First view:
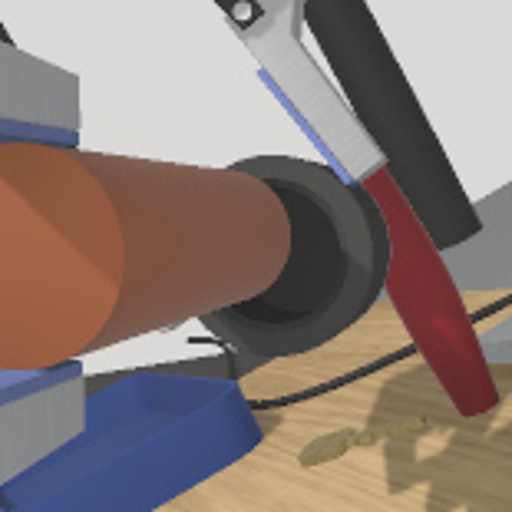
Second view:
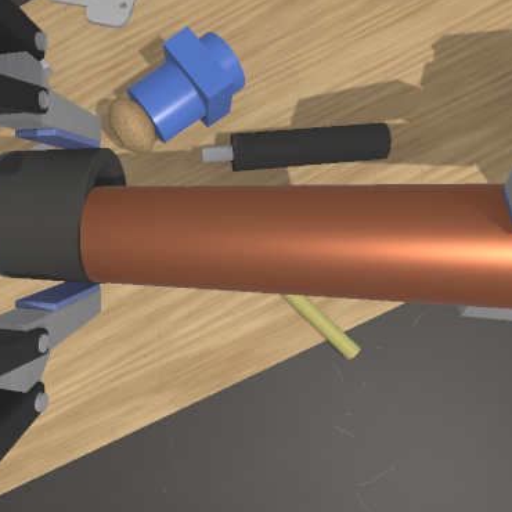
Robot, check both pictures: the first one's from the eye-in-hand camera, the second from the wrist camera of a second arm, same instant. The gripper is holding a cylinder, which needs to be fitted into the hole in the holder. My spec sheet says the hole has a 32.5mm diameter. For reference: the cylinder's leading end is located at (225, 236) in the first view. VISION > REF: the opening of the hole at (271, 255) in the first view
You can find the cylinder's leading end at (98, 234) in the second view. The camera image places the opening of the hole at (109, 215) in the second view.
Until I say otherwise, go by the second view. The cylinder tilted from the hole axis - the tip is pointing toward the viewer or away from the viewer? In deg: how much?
0°
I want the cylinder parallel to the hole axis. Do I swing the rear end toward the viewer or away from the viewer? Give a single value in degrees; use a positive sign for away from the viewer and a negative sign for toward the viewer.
0
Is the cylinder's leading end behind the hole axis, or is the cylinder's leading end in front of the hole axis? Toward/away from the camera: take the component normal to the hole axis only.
in front
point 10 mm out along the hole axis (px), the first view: (262, 257)
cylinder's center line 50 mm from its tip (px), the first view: (163, 242)
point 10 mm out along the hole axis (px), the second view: (136, 215)
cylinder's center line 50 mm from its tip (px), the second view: (255, 238)
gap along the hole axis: 0 mm
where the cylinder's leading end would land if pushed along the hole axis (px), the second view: (98, 234)
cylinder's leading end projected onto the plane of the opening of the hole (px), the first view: (225, 236)
